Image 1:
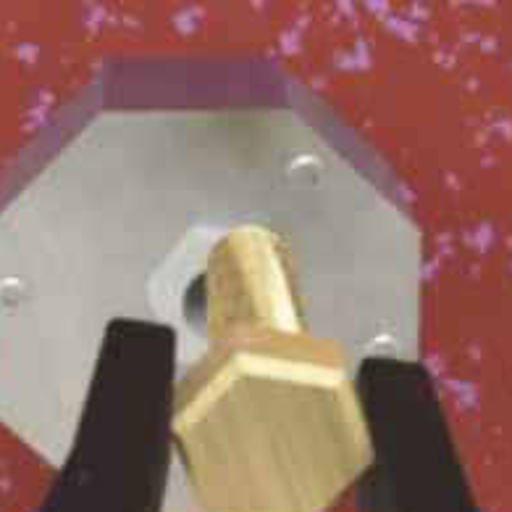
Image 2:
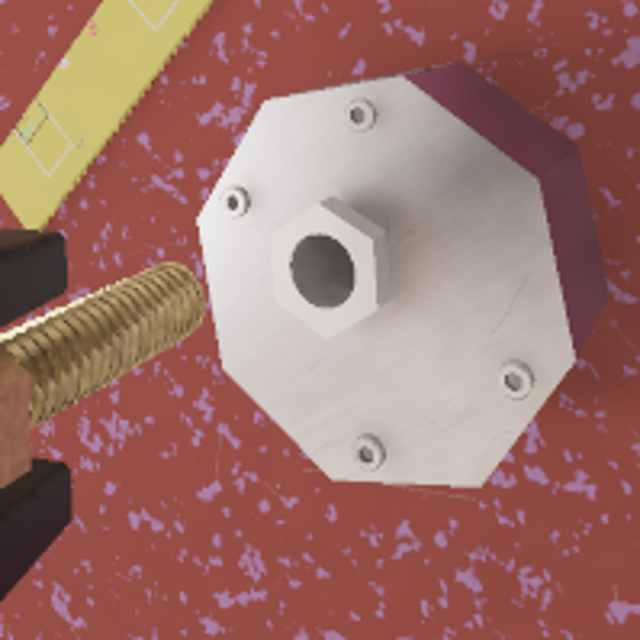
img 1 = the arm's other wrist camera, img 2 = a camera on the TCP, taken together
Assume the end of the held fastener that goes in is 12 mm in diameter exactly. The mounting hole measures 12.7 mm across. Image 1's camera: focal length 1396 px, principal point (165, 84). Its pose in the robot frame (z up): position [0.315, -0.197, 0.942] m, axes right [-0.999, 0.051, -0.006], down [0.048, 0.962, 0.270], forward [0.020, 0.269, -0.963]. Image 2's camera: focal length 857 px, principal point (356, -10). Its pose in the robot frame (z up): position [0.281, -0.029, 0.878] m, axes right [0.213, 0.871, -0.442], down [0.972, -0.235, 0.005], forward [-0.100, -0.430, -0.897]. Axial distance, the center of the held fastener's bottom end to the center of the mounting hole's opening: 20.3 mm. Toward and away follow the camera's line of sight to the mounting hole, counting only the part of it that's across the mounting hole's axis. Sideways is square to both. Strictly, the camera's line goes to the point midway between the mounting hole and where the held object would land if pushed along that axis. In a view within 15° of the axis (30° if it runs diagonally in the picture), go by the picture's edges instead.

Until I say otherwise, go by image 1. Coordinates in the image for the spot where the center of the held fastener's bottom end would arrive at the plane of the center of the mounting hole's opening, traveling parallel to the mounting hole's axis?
(242, 212)
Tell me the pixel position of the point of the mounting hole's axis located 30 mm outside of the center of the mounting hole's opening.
(232, 404)
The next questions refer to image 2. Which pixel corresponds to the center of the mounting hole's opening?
(322, 271)
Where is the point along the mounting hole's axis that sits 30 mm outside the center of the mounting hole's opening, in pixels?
(219, 335)
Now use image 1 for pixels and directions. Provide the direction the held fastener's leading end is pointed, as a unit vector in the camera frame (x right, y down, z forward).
[0.01, -0.27, 0.96]
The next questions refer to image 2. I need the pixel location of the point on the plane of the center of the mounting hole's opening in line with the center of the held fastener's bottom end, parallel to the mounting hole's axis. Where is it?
(248, 260)
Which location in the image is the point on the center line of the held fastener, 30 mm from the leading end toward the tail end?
(25, 376)
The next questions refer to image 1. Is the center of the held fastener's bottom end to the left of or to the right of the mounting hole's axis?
right
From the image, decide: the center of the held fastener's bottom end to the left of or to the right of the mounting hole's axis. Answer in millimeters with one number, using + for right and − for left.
4
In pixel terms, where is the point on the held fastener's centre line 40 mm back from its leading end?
(269, 418)
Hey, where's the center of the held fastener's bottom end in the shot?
(249, 267)
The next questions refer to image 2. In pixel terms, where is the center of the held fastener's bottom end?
(176, 298)
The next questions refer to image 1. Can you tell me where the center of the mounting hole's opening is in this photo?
(224, 305)
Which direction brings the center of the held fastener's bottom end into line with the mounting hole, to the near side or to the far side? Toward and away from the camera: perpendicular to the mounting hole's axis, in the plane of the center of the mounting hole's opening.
far side
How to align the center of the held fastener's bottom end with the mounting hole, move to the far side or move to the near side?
far side
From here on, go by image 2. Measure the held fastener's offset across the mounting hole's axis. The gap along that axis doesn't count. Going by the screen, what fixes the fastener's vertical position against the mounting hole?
Bring it lower
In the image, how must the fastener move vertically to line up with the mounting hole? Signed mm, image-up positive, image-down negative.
-8 mm
